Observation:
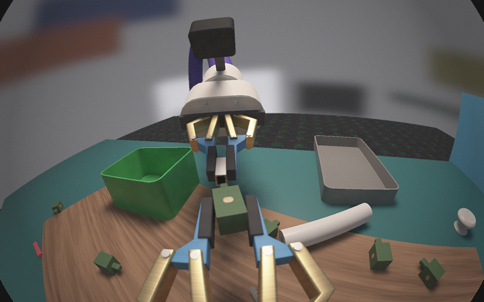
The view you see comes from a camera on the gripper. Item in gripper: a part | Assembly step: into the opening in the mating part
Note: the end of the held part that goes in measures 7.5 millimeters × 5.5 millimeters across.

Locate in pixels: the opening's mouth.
[221, 180]

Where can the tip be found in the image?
[223, 186]

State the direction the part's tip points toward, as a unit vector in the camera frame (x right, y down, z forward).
[-0.23, -0.48, 0.84]

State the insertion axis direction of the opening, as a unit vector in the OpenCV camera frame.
[-0.08, -0.50, 0.86]

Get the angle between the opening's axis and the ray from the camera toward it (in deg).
40.1°

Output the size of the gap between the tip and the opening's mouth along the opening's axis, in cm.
0.73 cm

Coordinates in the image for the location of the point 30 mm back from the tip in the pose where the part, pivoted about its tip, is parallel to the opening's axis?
[223, 219]

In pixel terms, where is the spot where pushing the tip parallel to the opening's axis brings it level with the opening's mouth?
[223, 180]

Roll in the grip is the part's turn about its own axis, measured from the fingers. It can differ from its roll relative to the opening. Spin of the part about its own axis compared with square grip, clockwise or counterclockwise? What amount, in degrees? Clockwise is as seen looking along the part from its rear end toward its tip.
Can't tell exactly from this view: somewhere between 10.0° clockwise and 22.0° counterclockwise. A closer look or another angle would help.

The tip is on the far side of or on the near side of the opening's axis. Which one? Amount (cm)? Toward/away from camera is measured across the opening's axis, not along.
Near side, 0.03 cm

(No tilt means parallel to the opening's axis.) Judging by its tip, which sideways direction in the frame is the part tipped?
Left

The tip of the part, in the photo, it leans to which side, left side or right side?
left

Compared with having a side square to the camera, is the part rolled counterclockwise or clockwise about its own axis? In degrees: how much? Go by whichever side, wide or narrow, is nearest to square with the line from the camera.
Unclear from this view: probably between 18.0° clockwise and 13.0° counterclockwise. A closer look or another angle would help.

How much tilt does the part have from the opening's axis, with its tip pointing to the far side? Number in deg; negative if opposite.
1.3

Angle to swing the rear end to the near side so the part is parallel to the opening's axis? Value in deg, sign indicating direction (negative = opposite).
-1.3

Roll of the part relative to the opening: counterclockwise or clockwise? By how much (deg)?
Unclear from this view: somewhere between 11.0° clockwise and 21.0° counterclockwise. A closer look or another angle would help.

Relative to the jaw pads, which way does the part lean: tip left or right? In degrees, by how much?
Left, 8.9°
